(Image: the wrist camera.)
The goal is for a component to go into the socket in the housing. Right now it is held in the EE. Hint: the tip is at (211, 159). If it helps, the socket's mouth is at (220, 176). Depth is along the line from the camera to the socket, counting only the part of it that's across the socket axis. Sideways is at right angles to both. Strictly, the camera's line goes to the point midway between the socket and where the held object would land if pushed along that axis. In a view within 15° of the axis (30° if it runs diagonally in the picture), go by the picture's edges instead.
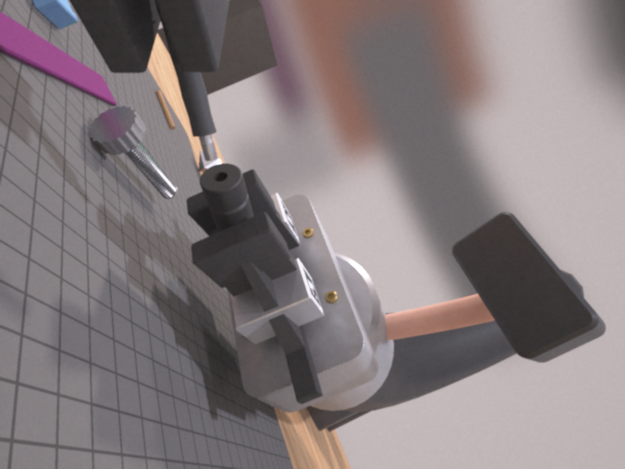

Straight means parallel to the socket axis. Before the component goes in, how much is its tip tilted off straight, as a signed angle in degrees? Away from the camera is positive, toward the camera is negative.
-23.4°
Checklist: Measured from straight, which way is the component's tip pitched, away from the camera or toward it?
The tip is pitched 23.4° toward the camera.
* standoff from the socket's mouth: 6 mm
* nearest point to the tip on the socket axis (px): (215, 160)
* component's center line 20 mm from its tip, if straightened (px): (189, 93)
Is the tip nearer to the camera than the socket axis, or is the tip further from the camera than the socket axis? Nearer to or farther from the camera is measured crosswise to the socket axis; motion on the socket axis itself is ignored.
further
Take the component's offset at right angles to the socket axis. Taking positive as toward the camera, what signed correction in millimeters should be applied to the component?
+1 mm
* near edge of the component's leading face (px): (212, 160)
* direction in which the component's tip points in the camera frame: [0.13, 0.87, 0.47]
